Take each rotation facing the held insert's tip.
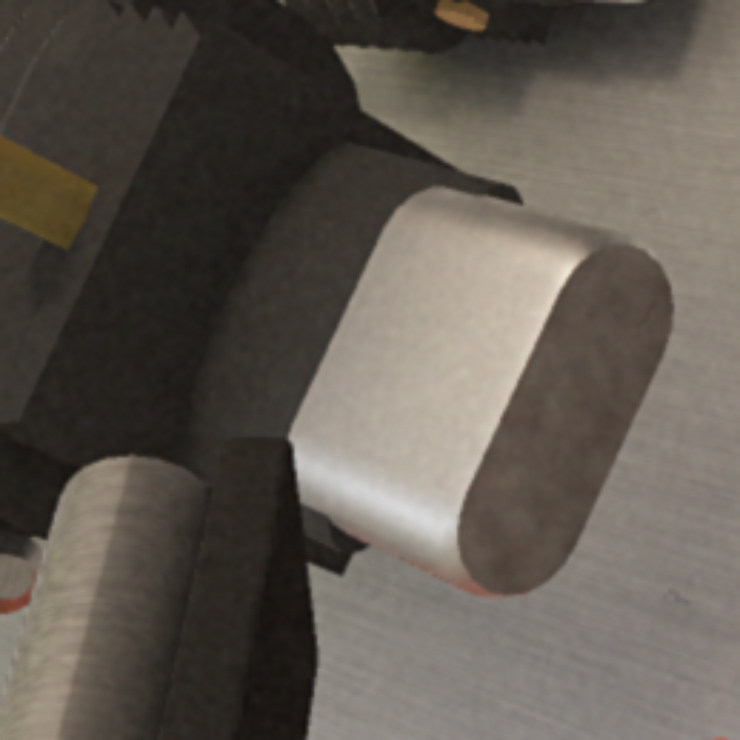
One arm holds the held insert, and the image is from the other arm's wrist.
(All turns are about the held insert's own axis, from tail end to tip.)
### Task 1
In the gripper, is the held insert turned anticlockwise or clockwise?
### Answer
clockwise

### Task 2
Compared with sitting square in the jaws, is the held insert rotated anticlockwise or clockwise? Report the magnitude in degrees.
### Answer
9° clockwise
